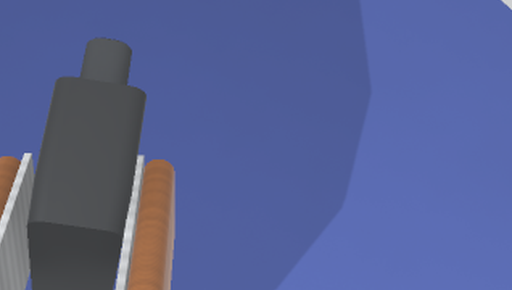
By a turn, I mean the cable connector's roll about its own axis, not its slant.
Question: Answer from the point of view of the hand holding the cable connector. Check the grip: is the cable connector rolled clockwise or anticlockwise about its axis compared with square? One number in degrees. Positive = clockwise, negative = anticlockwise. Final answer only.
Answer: 9
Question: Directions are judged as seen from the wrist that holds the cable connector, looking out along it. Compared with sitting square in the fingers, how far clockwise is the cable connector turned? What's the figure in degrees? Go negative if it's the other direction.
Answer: 9
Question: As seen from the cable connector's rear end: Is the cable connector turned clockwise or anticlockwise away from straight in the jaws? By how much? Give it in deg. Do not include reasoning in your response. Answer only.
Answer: Clockwise, 9°
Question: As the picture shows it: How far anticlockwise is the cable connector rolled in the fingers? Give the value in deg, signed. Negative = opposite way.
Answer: -9
